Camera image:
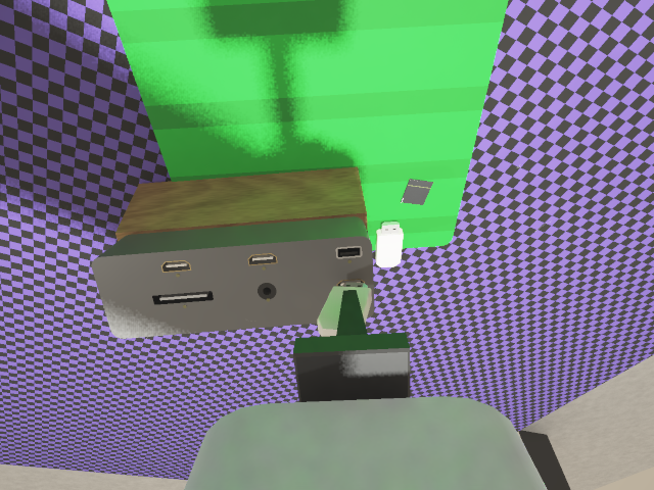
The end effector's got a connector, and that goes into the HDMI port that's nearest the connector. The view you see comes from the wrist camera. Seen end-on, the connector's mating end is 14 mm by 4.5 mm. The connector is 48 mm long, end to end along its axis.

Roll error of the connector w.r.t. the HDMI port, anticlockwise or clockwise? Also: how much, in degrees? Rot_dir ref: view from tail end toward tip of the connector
0.0 degrees

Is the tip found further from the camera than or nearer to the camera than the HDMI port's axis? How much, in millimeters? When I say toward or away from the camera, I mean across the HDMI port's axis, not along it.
0.7 mm nearer

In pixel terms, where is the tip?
(355, 285)

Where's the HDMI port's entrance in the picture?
(350, 284)

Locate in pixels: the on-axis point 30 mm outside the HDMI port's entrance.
(356, 311)

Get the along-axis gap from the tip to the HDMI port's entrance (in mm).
4.1

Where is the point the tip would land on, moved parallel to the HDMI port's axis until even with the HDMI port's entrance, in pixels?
(354, 282)
